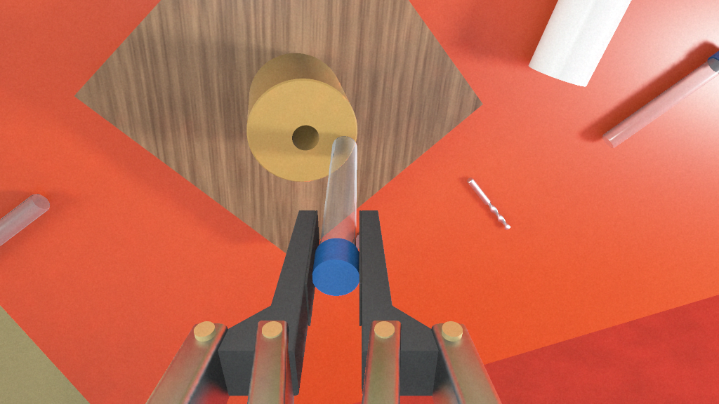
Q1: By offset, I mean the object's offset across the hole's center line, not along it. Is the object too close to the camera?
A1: No.
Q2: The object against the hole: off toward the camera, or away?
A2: away
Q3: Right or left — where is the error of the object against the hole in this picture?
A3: Right
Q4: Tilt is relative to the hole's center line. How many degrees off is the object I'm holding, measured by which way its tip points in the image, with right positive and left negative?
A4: 10°
